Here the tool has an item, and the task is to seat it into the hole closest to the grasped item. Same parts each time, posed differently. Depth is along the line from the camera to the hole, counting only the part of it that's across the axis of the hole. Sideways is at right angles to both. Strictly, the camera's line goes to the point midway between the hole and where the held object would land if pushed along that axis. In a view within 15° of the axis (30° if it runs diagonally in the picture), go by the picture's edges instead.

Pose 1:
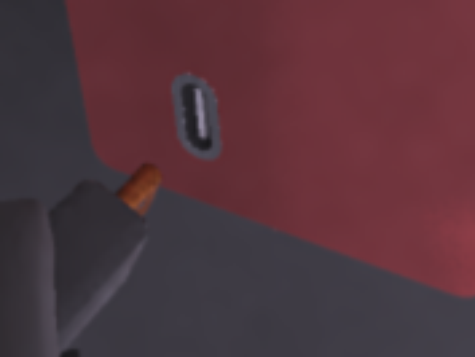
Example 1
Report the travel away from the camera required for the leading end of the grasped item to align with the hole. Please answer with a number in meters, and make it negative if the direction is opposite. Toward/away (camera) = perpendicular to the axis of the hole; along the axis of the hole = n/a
-0.0015
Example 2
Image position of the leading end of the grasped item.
x=145, y=187
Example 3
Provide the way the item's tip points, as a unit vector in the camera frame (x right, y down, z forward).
[0.62, -0.53, 0.59]

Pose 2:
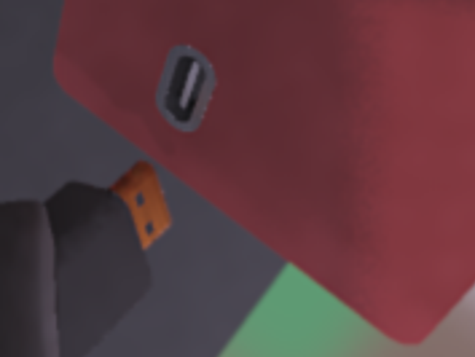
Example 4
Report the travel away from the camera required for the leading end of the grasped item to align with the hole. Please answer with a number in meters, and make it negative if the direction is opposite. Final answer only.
-0.0086
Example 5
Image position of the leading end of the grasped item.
x=155, y=192
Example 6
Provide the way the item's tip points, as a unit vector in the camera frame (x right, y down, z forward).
[0.67, -0.51, 0.55]

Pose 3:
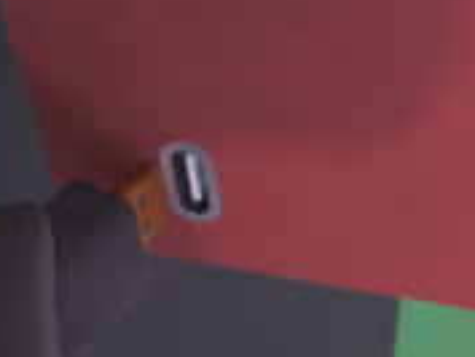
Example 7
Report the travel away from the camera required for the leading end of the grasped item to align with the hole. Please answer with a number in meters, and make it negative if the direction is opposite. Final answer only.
-0.0026
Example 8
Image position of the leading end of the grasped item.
x=154, y=192
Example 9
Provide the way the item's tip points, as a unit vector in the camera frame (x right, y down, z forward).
[0.66, -0.51, 0.55]

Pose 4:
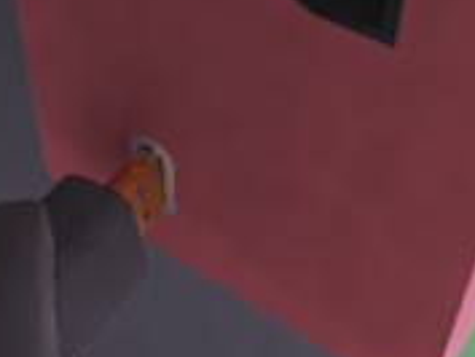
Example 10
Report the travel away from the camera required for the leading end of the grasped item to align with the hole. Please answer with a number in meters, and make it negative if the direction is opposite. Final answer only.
0.0002
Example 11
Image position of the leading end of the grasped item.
x=153, y=177
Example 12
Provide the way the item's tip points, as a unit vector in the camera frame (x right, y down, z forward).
[0.65, -0.59, 0.48]

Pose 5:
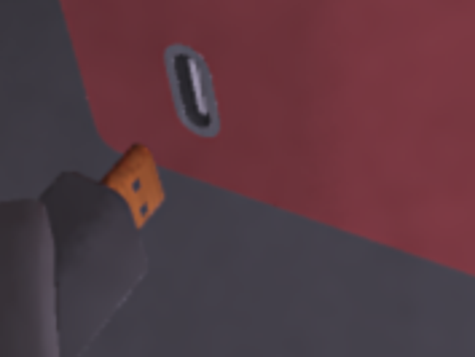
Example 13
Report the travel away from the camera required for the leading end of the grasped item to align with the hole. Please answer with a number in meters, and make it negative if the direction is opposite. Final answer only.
-0.0046
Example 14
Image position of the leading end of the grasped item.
x=149, y=170
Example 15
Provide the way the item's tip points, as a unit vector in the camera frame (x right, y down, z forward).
[0.63, -0.63, 0.46]

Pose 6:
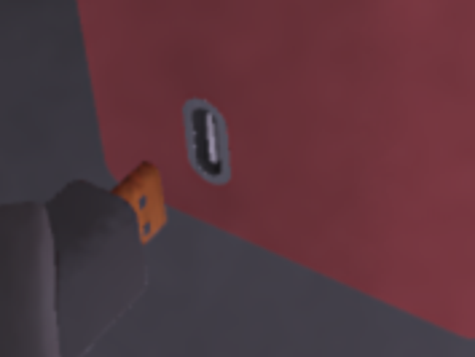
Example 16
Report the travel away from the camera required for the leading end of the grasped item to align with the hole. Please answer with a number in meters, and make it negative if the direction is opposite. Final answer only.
0.0000
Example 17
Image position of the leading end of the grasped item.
x=154, y=192
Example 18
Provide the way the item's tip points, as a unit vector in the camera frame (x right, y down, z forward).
[0.66, -0.51, 0.55]

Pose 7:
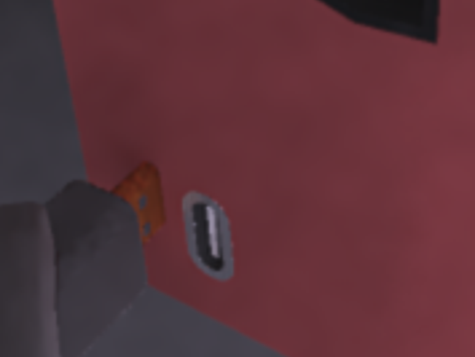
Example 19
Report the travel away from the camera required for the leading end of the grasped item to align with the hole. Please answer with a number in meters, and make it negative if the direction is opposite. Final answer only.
-0.0009
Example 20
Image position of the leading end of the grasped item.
x=154, y=192
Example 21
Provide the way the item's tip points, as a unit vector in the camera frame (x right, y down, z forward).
[0.66, -0.51, 0.55]

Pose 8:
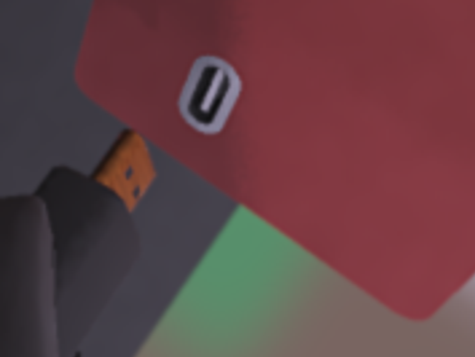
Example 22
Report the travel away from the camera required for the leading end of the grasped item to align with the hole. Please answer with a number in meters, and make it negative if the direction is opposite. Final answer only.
0.0005
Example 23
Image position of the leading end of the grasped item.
x=140, y=151
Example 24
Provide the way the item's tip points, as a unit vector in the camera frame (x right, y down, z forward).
[0.57, -0.73, 0.37]
